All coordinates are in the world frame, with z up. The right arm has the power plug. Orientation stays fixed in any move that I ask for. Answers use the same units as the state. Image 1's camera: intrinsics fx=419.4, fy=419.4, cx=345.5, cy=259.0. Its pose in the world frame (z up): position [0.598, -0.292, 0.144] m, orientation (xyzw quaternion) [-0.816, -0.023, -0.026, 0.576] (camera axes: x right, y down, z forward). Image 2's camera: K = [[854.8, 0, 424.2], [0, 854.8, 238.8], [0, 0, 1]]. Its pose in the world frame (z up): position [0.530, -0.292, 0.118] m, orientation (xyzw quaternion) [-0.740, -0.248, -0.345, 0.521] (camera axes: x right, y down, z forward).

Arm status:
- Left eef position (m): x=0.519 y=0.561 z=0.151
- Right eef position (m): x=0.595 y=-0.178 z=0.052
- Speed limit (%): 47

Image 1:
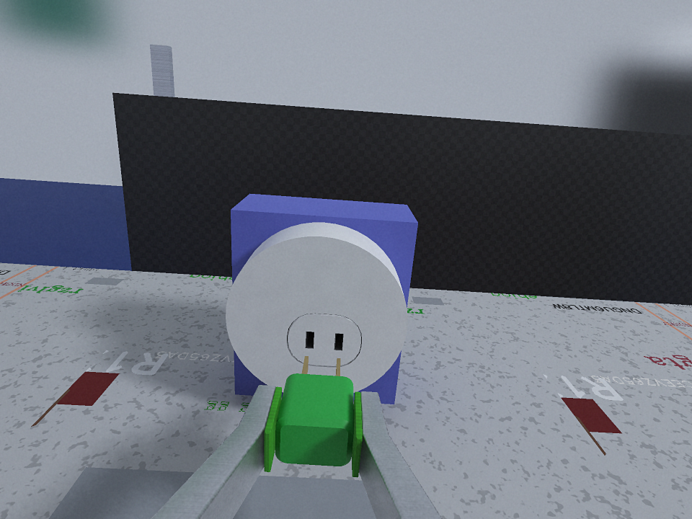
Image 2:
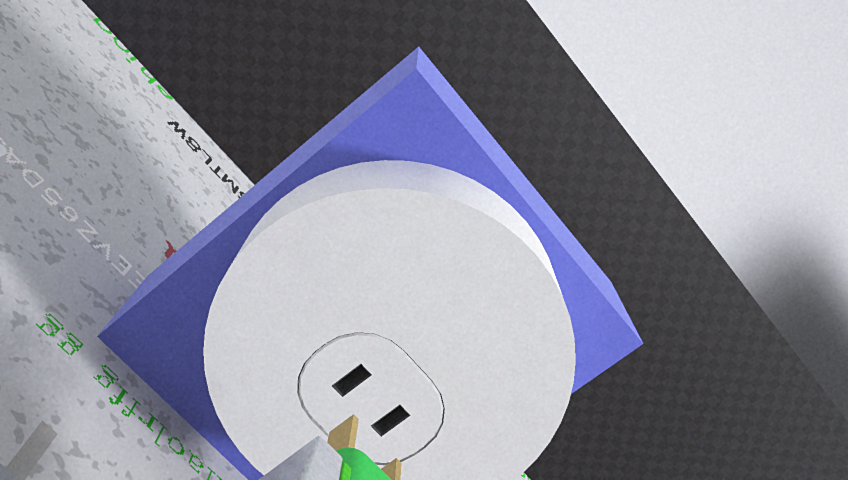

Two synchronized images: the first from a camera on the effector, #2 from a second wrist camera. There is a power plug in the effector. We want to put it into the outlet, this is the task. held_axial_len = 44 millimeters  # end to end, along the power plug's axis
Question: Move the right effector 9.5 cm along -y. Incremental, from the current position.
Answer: x=0.000 y=-0.095 z=0.000
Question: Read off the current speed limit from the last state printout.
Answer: 47%
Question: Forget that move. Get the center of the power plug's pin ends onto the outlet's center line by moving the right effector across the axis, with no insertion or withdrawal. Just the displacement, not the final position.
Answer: x=0.000 y=0.000 z=0.000
